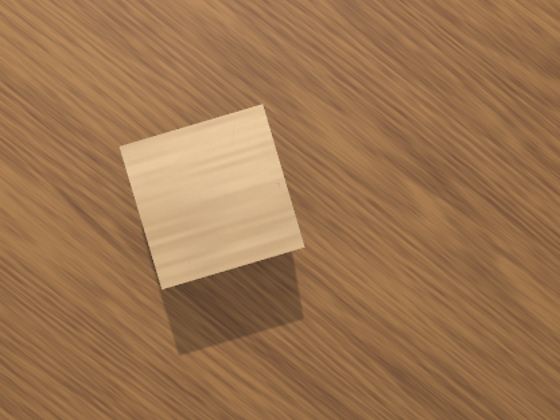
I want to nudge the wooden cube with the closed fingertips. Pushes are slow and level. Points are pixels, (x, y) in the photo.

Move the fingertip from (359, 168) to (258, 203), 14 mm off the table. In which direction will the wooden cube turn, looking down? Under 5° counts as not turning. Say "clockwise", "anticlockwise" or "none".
clockwise
